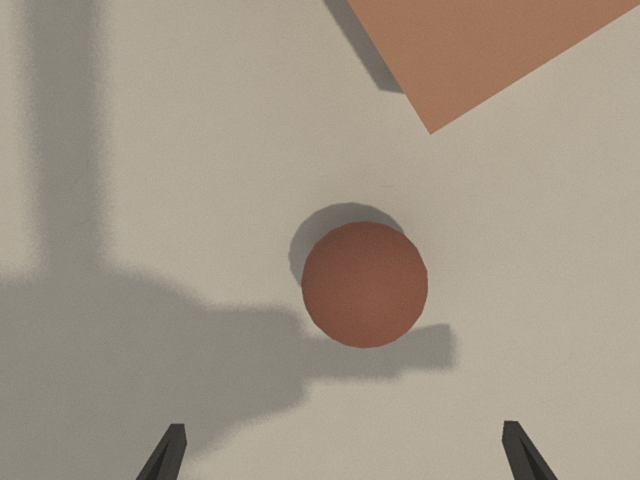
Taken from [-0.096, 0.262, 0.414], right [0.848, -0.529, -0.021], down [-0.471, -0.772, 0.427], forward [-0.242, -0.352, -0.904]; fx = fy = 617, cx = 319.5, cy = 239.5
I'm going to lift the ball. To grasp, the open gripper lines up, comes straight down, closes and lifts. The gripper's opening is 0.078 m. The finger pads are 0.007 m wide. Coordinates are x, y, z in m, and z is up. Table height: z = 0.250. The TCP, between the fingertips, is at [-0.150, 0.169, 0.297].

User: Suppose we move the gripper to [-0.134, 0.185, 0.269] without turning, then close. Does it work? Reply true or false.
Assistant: true
